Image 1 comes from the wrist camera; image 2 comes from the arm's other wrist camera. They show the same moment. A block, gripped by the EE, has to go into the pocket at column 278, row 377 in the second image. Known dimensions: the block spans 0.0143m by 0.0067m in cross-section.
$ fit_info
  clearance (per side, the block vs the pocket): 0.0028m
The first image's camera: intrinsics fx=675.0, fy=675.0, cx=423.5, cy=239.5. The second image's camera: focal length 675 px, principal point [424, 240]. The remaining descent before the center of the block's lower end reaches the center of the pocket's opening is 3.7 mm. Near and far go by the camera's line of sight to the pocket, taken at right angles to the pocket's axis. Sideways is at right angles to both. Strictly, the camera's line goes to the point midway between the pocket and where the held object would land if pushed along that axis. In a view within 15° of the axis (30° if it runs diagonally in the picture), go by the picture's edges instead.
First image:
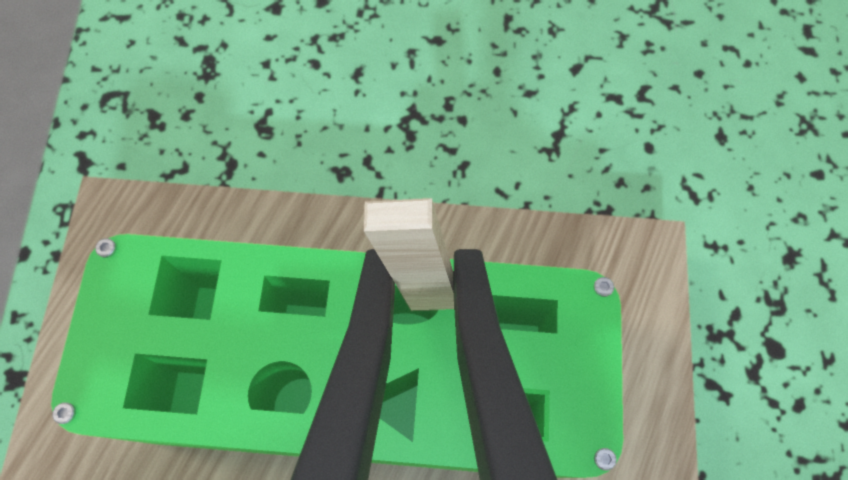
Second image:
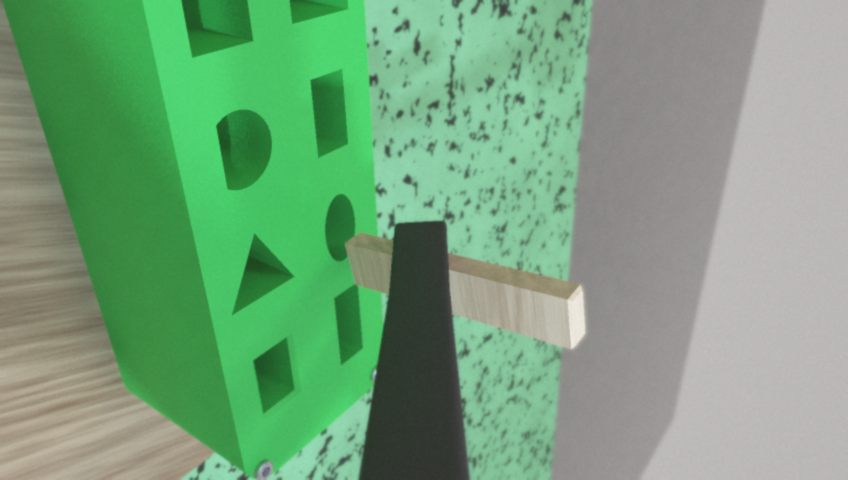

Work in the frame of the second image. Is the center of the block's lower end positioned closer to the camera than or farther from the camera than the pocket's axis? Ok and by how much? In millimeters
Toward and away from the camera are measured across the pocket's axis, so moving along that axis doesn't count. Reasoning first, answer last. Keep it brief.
Tip at [355, 258], pocket at [278, 377]
Gap along the axis ≈ 3.7 mm
Pushed straight in, it lands at [346, 254]
Its miss has a component of 5.7 px farther from the camera
Scale that way ≈ 2.12 px/mm
Offset = 5.7 / 2.12 = 2.7 mm
=> 2.7 mm farther

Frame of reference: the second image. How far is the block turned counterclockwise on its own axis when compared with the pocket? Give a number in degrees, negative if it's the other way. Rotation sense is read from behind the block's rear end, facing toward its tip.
5

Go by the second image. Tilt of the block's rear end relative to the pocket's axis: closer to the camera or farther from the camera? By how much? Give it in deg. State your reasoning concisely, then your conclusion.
Tip at [355, 258]
50 mm back along its center line: [502, 297]
If it were straight, that would be at [503, 317]
The difference has a component of 8.1 px closer to the camera
At about 1.67 px/mm, that's 8.1 / 1.67 = 4.9 mm
Its rear end leans asin(4.9 / 50) = 6° that way, so its tip points farther from the camera
=> 6° closer

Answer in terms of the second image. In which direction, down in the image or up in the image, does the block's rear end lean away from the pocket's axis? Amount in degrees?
5° up
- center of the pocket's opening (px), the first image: [511, 412]
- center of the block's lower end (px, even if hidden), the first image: [435, 299]
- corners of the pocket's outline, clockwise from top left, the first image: [479, 388], [545, 394], [544, 436], [476, 431]
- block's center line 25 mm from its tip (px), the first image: [424, 276]
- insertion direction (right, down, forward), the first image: [0.00, 0.33, 0.94]
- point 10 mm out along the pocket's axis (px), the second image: [303, 391]
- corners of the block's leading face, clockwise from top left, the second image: [345, 243], [356, 235], [365, 271], [354, 280]
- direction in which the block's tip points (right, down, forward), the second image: [-0.79, -0.18, 0.59]
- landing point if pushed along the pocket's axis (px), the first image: [434, 302]
